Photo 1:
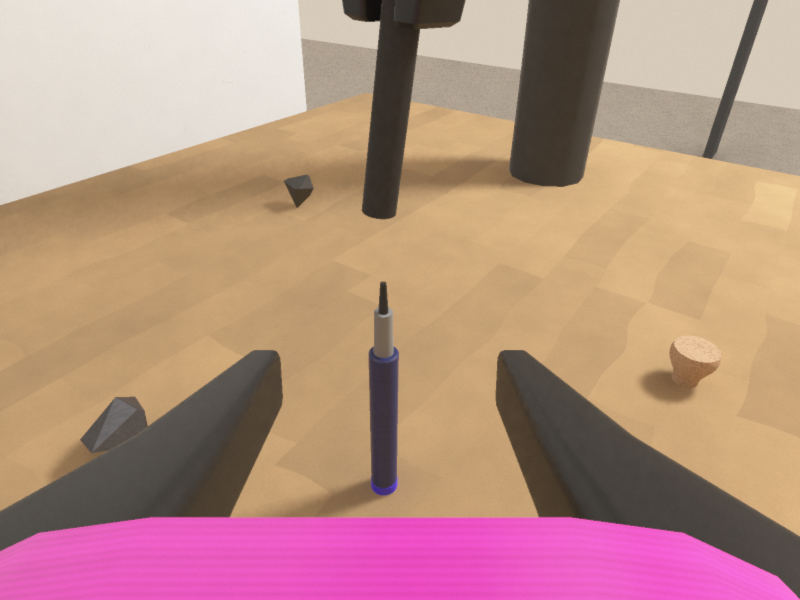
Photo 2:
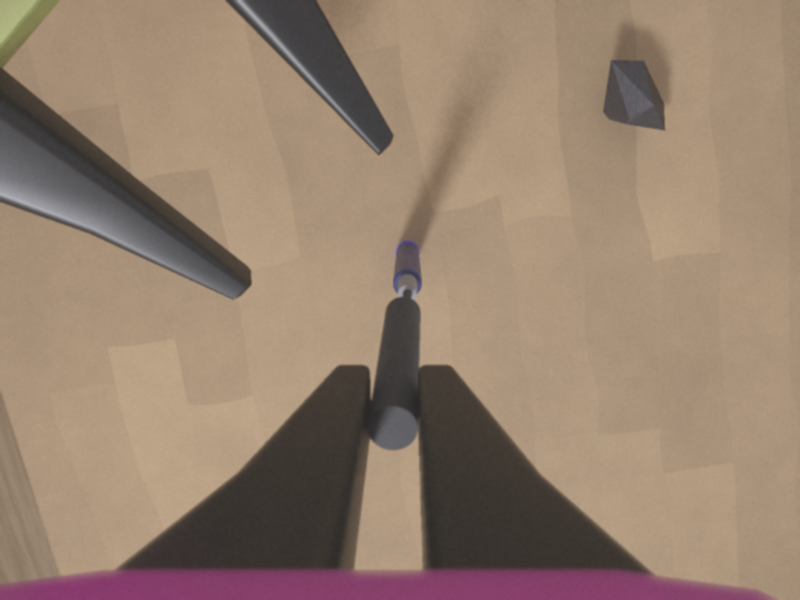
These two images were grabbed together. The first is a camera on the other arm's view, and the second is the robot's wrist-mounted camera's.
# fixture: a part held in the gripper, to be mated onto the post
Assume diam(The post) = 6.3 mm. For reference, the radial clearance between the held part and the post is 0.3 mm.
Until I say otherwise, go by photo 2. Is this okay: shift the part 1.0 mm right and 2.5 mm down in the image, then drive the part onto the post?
Not yet. Tilt the part's tail end 8° up in the image, pivoting on its leading end. Then make that move, and guide it straight on.
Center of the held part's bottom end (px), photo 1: [378, 213]
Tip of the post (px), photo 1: [383, 283]
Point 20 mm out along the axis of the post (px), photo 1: [383, 220]
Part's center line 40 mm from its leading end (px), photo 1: [397, 47]
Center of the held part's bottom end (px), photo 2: [403, 312]
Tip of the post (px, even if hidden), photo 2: [407, 301]
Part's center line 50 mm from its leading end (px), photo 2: [393, 412]
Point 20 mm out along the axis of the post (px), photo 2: [407, 319]
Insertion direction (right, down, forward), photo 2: [0.00, -0.23, 0.97]
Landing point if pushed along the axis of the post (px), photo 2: [403, 293]
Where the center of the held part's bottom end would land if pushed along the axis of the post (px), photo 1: [379, 287]
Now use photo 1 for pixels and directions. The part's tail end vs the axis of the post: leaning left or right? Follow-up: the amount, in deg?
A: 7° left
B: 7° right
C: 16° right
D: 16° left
B
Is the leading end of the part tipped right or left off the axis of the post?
Left
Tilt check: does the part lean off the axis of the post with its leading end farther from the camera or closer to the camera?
Closer
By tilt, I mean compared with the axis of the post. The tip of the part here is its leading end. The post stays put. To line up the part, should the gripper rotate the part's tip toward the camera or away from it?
Rotate the tip 4° away from the camera.
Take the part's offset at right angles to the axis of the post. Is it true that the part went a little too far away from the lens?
No
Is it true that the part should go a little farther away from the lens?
Yes
